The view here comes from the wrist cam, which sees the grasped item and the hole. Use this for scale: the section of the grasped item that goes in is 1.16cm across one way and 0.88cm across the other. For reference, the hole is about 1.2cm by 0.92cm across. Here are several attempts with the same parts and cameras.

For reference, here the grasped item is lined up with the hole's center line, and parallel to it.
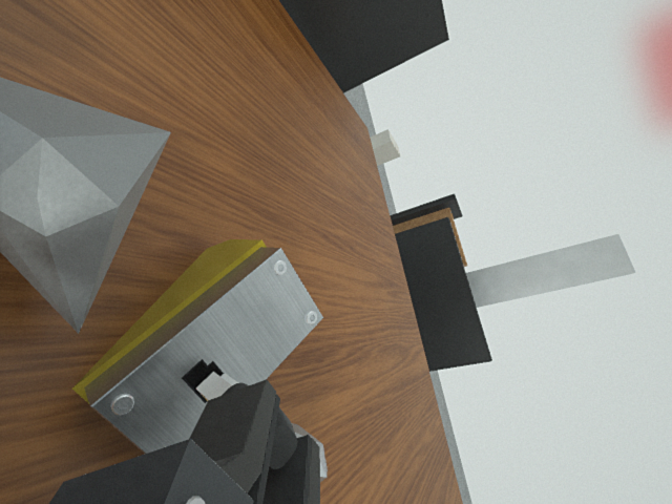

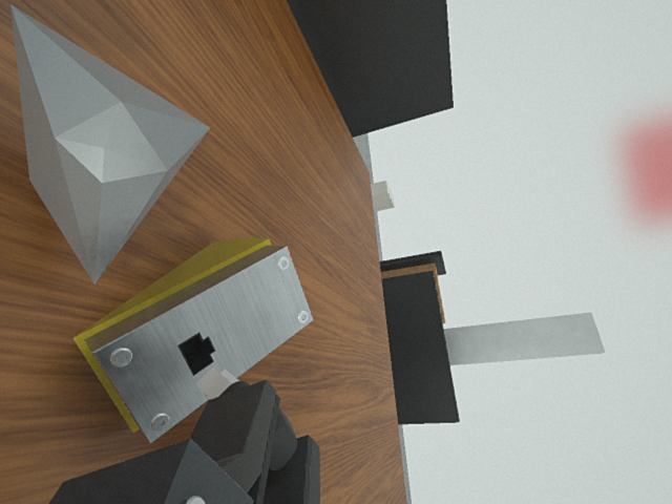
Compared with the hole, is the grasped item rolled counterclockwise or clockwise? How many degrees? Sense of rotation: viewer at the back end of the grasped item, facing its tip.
Counterclockwise, 11°

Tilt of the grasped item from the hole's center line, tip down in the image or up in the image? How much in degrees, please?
Up, 2°

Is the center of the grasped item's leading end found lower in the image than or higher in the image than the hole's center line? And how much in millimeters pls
Lower, 5 mm
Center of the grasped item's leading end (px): (214, 386)
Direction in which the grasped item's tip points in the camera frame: [-0.66, -0.09, 0.75]

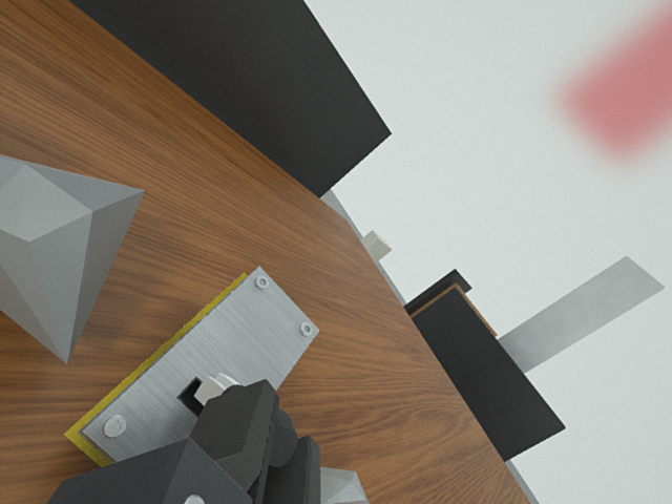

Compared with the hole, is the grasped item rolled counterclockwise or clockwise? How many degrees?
Counterclockwise, 20°

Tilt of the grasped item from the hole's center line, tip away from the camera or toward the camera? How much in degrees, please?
Toward, 1°

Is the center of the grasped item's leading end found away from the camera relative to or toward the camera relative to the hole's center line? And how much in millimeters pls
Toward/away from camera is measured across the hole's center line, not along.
Away, 3 mm
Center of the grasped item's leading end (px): (215, 391)
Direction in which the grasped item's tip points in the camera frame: [-0.66, -0.03, 0.75]
